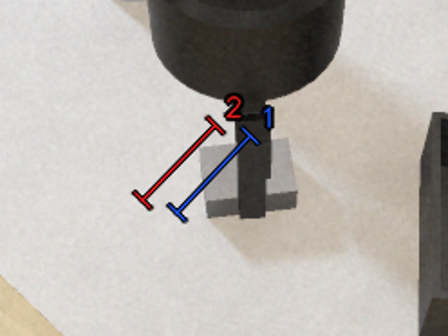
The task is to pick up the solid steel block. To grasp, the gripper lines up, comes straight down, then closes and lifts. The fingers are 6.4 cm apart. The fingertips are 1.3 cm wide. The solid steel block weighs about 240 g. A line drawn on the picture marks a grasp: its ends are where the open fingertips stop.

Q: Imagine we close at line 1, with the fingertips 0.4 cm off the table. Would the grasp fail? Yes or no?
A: Yes
